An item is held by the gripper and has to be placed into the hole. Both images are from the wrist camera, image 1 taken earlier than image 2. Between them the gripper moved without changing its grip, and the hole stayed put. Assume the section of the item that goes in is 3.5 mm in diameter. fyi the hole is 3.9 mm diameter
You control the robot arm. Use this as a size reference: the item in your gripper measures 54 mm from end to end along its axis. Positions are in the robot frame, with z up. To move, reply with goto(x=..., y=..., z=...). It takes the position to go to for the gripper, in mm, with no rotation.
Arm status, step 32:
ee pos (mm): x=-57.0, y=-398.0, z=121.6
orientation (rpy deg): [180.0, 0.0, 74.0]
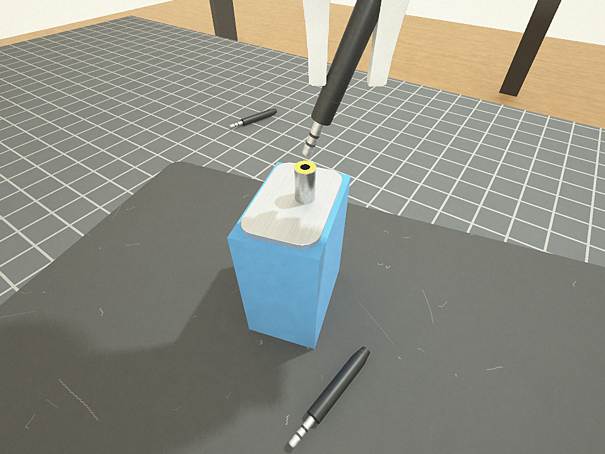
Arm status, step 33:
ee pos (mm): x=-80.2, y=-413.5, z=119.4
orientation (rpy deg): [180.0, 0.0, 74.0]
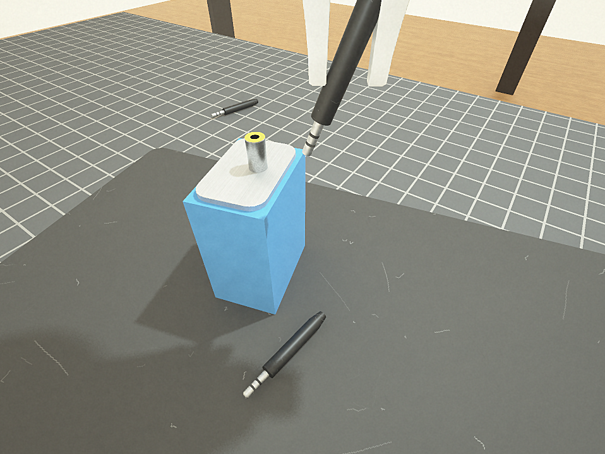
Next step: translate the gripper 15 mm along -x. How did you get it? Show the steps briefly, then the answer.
Now at x=-80.2, y=-413.5, z=119.4
Move by x=-15.0, y=0.0, z=0.0
x: -80.2 - 15.0 = -95.2
y: -413.5 + 0.0 = -413.5
z: 119.4 + 0.0 = 119.4
Answer: goto(x=-95.2, y=-413.5, z=119.4)
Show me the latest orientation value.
[180.0, 0.0, 74.0]
